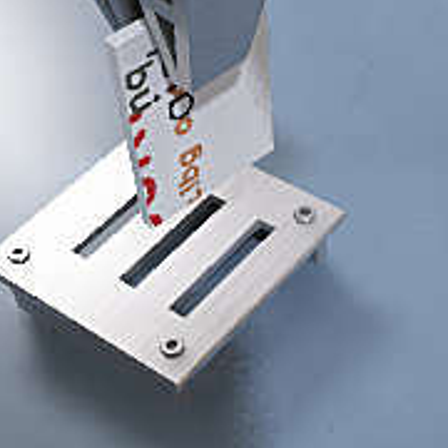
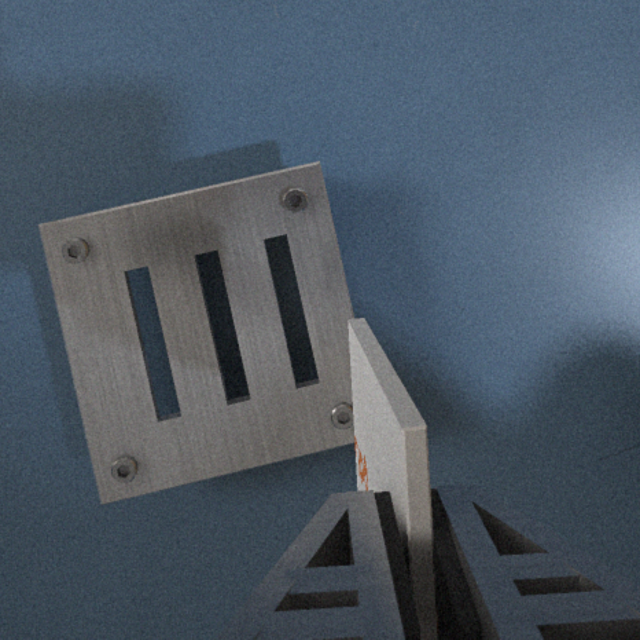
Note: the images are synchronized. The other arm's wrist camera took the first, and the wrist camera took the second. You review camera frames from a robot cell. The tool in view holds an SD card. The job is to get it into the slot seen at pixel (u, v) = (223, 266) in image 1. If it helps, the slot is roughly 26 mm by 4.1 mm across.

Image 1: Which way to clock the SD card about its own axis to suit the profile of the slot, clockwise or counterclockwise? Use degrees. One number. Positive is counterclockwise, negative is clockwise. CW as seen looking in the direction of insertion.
+9.4

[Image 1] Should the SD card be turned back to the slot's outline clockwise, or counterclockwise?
counterclockwise

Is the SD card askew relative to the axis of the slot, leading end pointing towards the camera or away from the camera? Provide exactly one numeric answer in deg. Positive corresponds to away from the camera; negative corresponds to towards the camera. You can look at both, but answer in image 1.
+1.4

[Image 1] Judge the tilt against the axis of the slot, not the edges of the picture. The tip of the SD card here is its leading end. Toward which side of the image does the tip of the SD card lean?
Left

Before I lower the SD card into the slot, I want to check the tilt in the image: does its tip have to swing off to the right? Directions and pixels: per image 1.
Yes

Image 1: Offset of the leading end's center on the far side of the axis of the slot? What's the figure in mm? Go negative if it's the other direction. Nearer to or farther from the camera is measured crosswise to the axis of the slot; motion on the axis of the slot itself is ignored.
-9.7

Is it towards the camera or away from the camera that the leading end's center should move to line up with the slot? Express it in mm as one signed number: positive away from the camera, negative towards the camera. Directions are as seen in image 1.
+9.7

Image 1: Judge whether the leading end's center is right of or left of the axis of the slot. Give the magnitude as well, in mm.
Right, 0.4 mm

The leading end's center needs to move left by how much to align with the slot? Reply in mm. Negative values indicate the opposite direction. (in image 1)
+0.4

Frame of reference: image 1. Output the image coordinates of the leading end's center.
(210, 185)

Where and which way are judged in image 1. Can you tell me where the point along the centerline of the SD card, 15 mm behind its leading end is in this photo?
(200, 107)

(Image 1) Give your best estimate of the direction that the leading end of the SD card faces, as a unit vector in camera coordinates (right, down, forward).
[-0.01, 0.56, 0.83]

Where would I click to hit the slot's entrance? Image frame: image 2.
(291, 311)

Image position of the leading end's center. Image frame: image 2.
(361, 412)

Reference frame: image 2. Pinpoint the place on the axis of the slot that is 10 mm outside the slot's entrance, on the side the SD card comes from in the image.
(292, 330)

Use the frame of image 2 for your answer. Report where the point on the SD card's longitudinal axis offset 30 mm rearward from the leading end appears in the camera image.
(417, 562)

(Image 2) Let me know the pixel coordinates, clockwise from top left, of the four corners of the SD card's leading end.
(347, 318), (363, 317), (374, 507), (358, 509)

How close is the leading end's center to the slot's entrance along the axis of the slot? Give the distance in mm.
29.2 mm

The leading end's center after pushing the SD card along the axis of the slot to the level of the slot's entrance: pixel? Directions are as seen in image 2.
(341, 337)

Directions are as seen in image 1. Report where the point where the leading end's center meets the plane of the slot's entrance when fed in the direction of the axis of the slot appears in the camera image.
(233, 307)

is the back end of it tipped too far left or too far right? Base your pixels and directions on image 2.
right

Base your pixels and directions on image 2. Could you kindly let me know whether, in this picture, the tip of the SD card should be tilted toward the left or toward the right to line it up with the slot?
The tip should be tilted toward the right.

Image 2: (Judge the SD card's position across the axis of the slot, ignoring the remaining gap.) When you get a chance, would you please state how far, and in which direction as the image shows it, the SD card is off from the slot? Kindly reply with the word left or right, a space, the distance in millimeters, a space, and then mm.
right 7.8 mm

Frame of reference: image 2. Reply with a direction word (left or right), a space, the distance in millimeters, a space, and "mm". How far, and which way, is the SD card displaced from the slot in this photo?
right 7.8 mm
